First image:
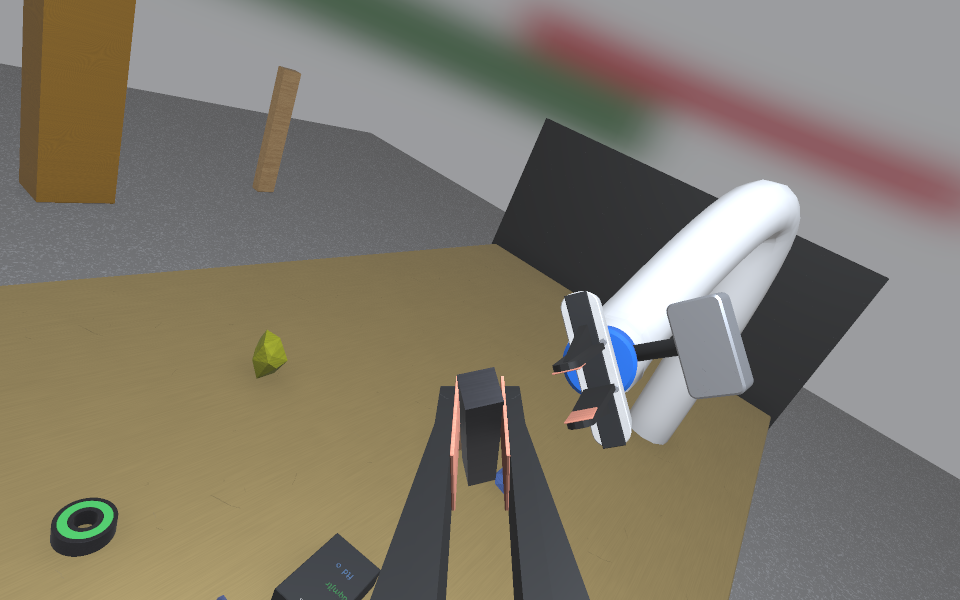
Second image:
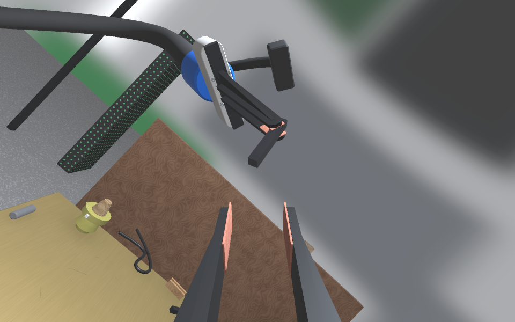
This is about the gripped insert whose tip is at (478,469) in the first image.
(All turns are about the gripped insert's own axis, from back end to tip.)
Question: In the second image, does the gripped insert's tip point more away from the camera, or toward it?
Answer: toward

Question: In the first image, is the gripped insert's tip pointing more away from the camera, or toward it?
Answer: away

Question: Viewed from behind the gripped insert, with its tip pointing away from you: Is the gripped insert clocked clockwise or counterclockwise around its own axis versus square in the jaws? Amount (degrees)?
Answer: counterclockwise, 14°
